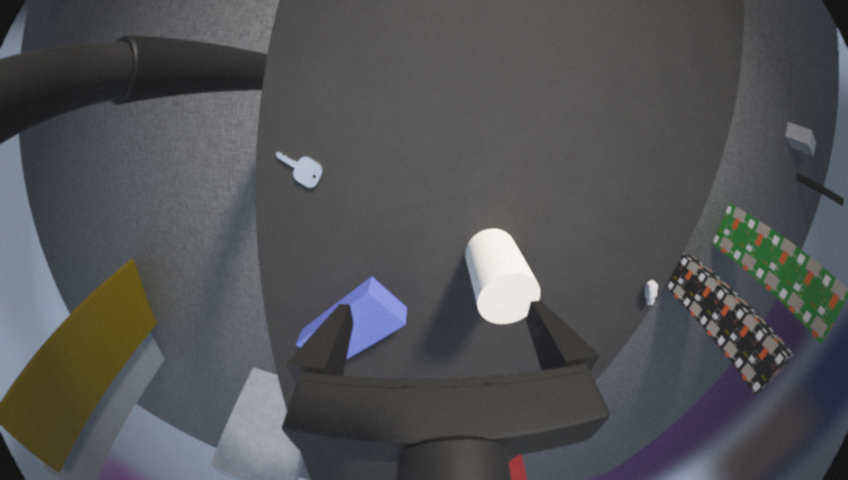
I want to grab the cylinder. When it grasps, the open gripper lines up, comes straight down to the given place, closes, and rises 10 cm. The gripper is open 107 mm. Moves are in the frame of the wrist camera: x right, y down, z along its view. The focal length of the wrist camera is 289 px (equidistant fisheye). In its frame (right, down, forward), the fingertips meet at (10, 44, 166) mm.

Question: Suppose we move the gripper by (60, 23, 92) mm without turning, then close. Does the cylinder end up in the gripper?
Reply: No.

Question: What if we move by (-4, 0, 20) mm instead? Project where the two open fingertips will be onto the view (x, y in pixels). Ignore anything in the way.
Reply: (354, 305) and (513, 303)

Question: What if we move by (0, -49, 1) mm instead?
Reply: (350, 231) and (529, 230)

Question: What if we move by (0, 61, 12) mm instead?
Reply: (361, 392) and (514, 388)

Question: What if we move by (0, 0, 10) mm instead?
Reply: (355, 309) and (523, 306)

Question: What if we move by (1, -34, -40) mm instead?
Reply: (330, 263) and (560, 260)

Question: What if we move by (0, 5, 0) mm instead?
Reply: (352, 321) and (527, 318)

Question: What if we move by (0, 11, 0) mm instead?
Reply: (352, 331) and (527, 327)

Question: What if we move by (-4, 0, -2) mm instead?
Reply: (343, 314) and (522, 311)
